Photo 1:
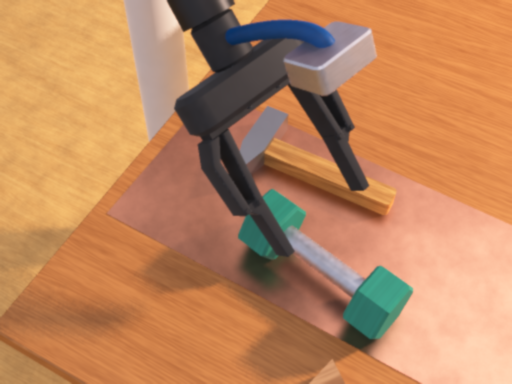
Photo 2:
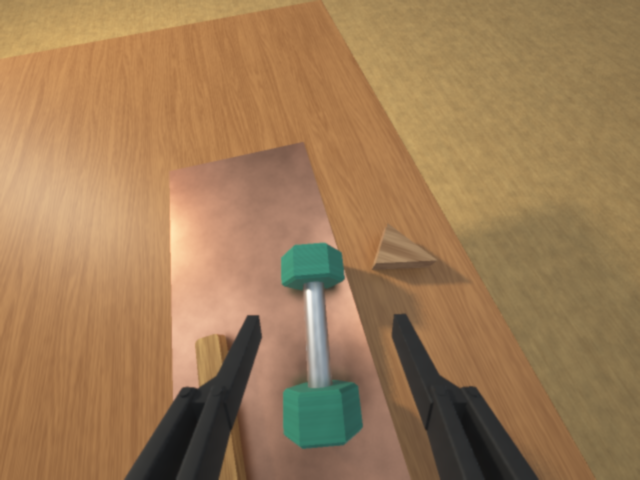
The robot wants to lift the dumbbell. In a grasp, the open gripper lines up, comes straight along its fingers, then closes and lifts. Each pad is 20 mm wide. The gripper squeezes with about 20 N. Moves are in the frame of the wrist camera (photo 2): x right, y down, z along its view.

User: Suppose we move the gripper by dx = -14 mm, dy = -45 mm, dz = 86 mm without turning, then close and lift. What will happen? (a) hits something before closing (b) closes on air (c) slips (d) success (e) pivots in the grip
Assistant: c

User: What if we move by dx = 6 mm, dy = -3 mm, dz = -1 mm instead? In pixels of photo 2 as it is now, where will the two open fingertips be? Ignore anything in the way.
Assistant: [268, 322] and [401, 321]

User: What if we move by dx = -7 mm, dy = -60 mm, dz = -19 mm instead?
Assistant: [241, 242] and [390, 240]

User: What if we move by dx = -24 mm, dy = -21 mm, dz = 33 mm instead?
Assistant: [242, 288] and [351, 286]

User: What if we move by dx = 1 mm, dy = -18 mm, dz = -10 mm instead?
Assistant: [258, 304] and [398, 303]

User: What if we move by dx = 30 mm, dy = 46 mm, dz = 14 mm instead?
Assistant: [304, 378] and [425, 378]

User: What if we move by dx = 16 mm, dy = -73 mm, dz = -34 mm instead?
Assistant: [274, 220] and [440, 217]

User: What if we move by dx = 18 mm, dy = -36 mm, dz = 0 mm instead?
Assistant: [285, 276] and [417, 274]
